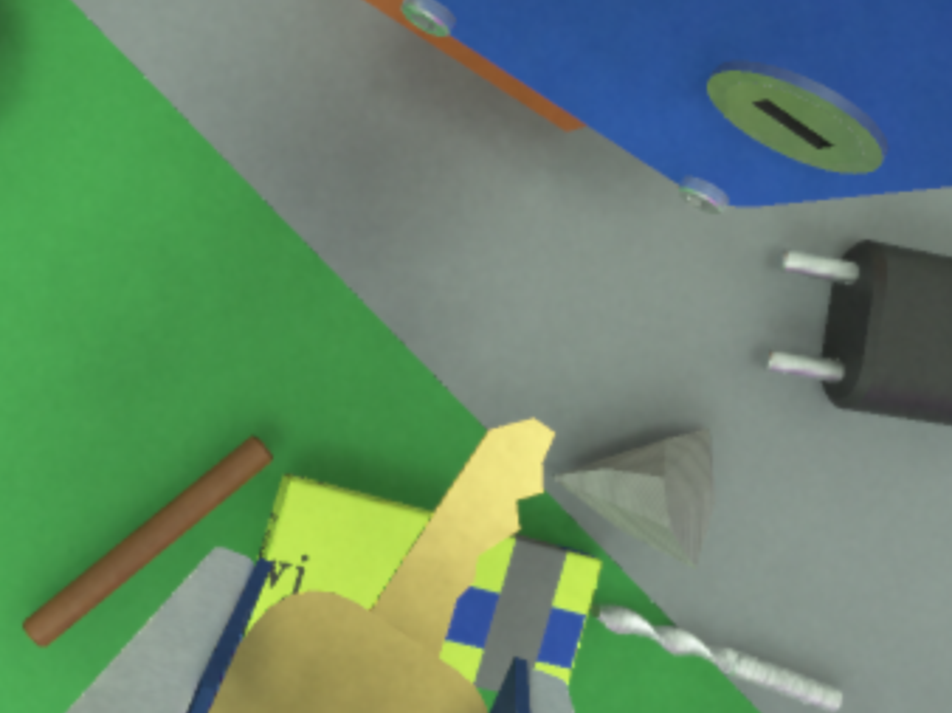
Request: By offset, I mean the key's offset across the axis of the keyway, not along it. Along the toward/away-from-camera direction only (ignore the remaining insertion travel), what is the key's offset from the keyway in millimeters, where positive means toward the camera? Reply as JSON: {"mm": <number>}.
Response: {"mm": -2.3}

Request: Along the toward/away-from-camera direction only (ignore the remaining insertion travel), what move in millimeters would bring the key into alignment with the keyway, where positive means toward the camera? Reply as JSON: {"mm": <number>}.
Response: {"mm": 2.3}

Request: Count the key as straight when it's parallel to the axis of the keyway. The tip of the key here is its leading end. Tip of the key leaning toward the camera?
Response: No

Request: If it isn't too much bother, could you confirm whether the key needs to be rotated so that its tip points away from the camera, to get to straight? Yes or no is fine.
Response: No

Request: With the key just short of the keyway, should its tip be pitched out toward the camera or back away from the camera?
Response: Out toward the camera

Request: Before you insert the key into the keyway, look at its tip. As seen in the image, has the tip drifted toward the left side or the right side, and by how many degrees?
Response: The right side, 5.2 degrees

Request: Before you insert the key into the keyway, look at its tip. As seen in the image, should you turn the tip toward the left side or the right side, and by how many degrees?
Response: The left side, 5.2 degrees

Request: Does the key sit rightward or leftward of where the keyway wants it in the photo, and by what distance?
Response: Leftward, 7.7 mm

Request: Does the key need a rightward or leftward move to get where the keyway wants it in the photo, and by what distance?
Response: Rightward, 7.7 mm
